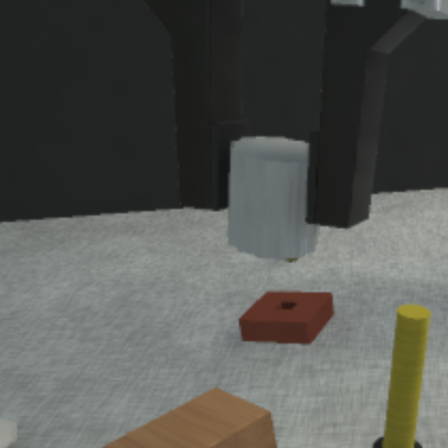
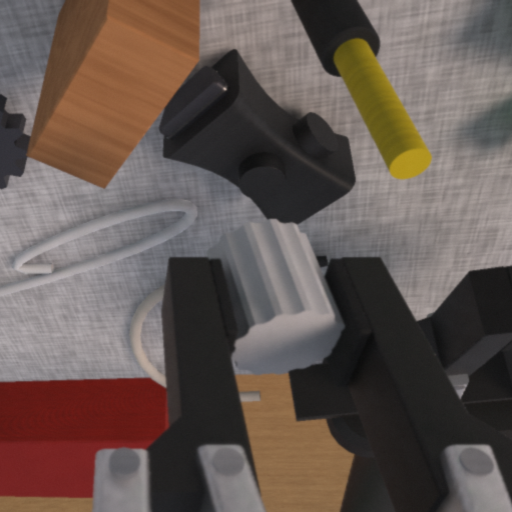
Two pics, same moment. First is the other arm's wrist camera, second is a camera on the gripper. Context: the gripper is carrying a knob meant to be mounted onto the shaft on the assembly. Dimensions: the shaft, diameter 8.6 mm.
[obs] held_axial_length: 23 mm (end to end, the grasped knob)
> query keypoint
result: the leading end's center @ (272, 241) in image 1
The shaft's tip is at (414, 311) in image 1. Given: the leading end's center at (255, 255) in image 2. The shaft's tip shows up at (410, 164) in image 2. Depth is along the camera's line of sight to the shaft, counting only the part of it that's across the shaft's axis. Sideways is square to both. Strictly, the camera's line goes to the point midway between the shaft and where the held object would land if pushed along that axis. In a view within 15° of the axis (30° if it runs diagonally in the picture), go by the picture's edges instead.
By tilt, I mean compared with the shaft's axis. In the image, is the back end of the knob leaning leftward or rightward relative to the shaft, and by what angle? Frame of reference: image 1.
Rightward, 3°

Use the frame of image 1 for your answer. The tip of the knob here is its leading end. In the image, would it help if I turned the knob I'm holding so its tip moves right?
Yes

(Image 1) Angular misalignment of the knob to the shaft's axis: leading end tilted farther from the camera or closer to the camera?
Farther

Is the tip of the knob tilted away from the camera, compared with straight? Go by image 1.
Yes

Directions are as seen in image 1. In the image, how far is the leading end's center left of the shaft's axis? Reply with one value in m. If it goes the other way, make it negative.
0.036
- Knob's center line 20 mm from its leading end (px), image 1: (278, 161)
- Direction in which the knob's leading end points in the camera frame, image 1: [-0.13, 0.88, 0.45]
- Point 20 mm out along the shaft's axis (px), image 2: (446, 231)
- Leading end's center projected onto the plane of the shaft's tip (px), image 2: (240, 203)
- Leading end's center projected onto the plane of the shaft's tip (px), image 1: (271, 299)
